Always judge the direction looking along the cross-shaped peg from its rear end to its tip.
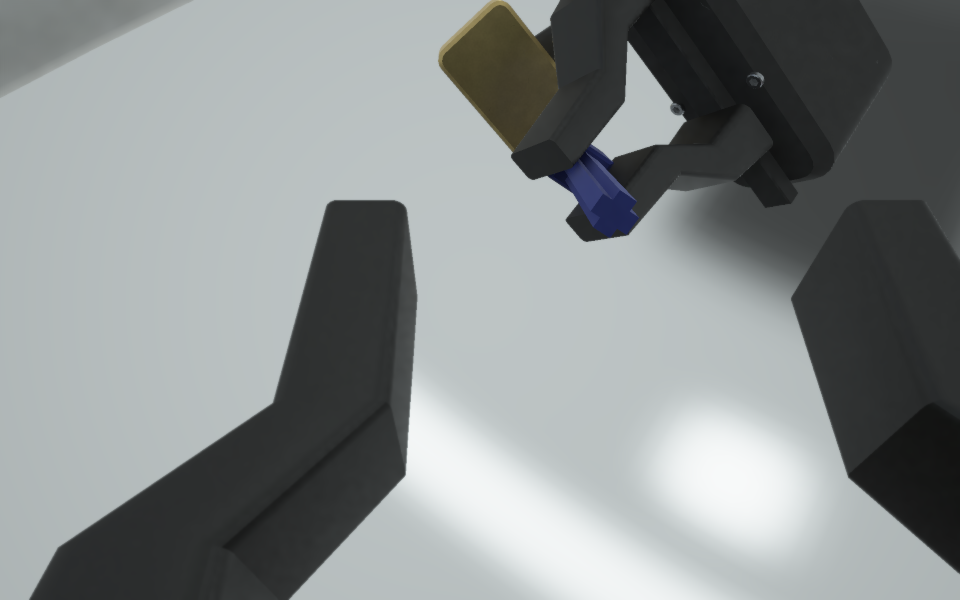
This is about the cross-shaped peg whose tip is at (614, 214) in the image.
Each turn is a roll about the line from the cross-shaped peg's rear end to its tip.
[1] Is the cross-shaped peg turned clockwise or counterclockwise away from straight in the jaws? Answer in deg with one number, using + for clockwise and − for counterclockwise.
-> +16
